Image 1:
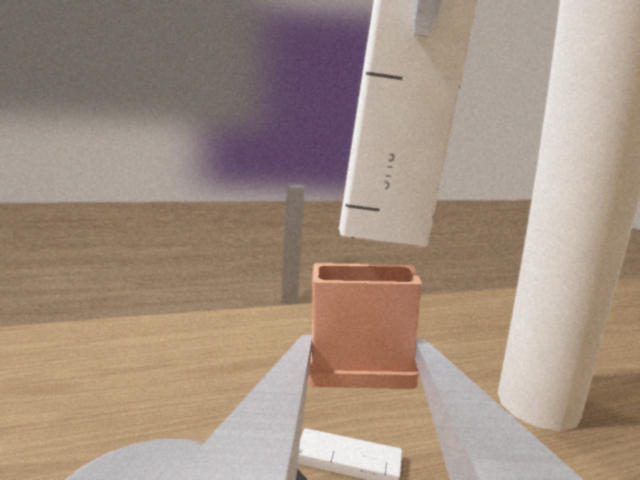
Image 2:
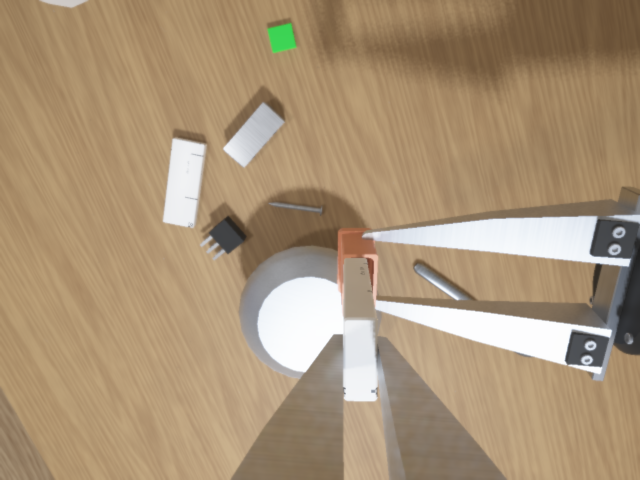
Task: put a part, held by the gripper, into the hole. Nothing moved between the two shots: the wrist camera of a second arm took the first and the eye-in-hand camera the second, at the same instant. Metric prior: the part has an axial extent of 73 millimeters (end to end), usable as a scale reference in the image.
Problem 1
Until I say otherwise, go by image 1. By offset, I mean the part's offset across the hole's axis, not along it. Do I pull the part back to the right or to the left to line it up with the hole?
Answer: left
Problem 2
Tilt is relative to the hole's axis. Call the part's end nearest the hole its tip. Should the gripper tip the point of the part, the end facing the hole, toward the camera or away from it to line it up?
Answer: Away from it
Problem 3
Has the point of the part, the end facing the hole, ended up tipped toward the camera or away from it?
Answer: Toward the camera
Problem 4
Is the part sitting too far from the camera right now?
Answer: Yes
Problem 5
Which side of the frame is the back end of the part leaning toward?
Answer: Right
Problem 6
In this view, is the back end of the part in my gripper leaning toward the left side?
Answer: No
